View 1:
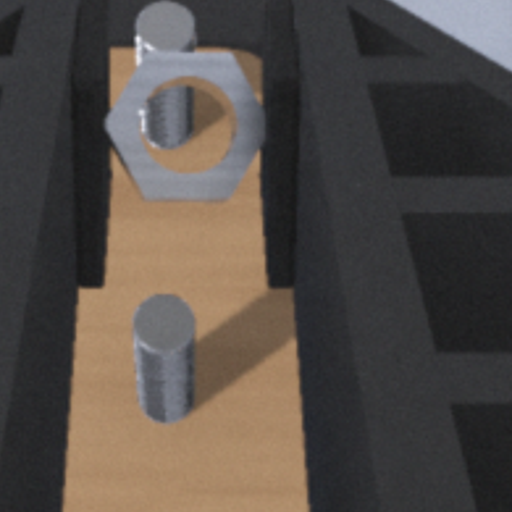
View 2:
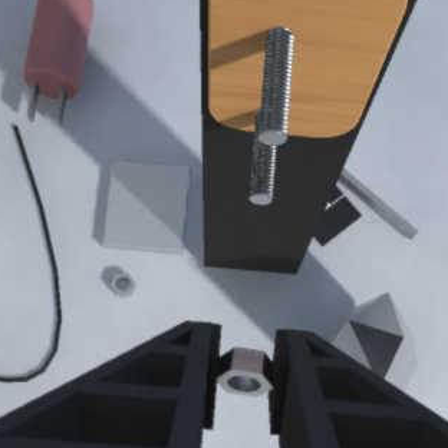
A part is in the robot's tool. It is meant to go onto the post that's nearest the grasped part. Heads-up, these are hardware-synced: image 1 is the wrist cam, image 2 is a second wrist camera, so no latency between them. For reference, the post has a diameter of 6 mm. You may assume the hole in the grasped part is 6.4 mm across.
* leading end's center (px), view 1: (183, 132)
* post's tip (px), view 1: (163, 322)
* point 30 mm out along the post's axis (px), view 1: (159, 195)
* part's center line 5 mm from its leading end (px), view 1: (188, 125)
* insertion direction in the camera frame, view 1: [0.00, 0.42, 0.91]
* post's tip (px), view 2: (272, 138)
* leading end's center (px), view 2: (247, 360)
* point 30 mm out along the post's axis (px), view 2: (262, 279)
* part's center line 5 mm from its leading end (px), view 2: (244, 383)
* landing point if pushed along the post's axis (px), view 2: (264, 131)
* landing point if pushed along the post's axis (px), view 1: (184, 348)
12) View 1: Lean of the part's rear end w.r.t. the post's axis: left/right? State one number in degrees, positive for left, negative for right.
-3.2
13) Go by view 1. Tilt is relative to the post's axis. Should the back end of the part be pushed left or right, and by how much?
Left, 3.2°
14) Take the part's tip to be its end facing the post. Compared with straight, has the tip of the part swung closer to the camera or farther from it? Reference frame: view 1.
farther
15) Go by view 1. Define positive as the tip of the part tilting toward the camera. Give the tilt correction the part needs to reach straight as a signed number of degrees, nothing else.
19.3
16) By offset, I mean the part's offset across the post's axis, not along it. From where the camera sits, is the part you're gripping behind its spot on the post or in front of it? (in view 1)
In front
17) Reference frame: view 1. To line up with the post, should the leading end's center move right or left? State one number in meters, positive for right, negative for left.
-0.0018
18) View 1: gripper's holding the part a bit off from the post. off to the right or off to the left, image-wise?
to the right
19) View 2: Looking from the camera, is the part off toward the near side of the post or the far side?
Near side
